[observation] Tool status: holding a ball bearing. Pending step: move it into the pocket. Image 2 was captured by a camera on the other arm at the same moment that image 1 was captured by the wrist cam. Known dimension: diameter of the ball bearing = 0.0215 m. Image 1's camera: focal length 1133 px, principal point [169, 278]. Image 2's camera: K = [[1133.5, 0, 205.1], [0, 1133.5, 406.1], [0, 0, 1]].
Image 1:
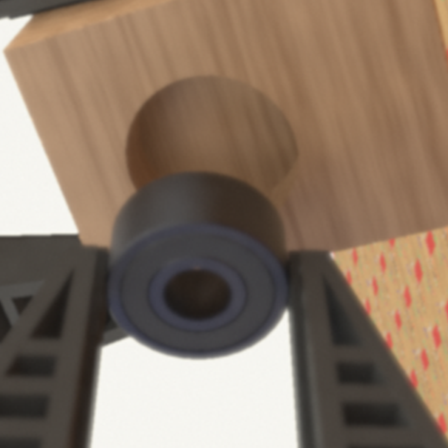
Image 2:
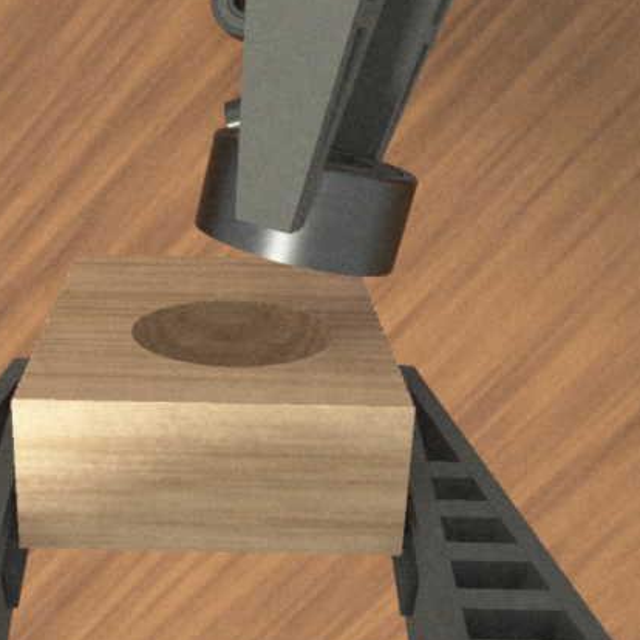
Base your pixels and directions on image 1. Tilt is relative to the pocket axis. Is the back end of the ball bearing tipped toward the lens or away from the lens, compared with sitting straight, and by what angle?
Away from the lens, 8°

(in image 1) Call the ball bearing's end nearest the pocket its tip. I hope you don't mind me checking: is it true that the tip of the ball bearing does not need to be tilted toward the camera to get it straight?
Yes

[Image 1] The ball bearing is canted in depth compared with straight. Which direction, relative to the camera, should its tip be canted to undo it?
Away from the camera

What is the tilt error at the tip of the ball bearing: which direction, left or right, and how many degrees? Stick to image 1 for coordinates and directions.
Left, 9°

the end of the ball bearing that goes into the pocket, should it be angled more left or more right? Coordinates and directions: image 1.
right

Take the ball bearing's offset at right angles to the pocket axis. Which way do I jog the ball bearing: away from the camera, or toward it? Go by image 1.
toward

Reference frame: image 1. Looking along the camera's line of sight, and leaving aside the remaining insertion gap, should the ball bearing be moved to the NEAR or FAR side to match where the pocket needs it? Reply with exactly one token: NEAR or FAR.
NEAR
